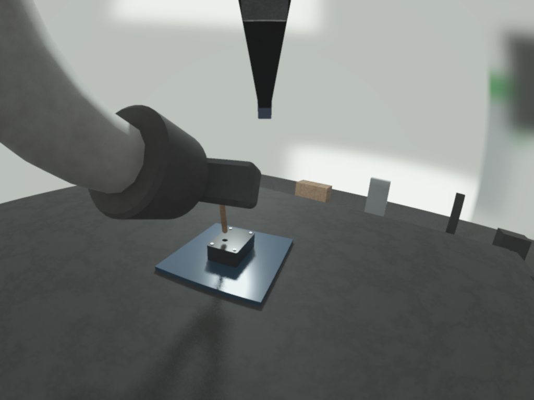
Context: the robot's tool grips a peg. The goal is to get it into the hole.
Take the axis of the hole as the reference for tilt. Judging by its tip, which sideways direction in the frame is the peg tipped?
Right
